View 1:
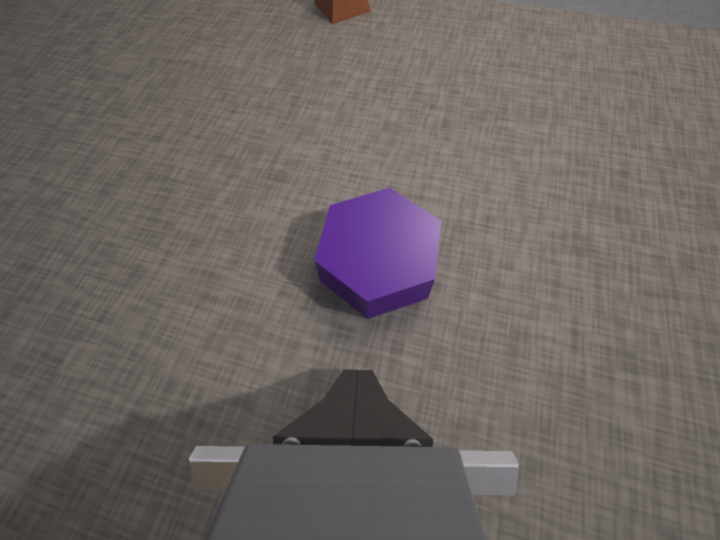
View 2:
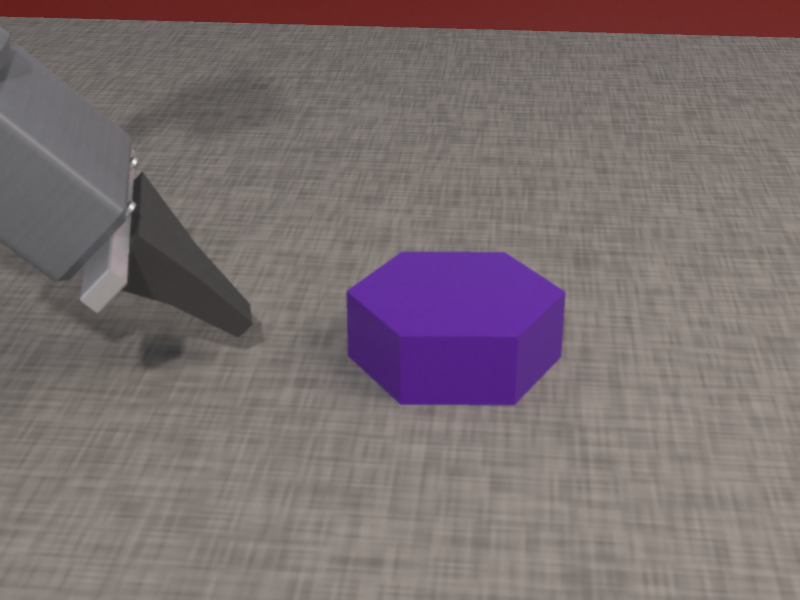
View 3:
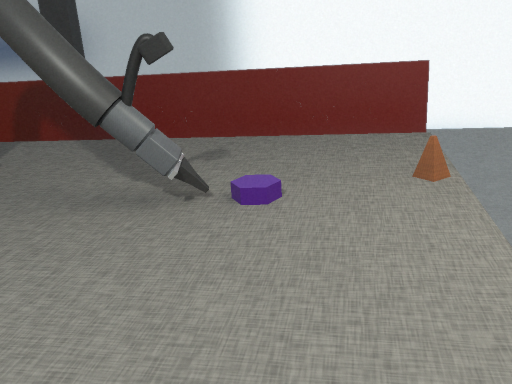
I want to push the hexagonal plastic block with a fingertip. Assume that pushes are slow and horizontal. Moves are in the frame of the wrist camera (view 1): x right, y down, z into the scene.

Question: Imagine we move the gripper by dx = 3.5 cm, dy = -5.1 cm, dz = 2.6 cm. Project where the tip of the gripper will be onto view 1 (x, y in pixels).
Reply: [429, 255]

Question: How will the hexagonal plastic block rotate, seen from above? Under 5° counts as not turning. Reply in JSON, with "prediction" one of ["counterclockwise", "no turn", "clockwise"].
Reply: {"prediction": "counterclockwise"}

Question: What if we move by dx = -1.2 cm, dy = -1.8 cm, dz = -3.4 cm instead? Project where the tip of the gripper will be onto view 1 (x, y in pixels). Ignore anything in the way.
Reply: [322, 350]
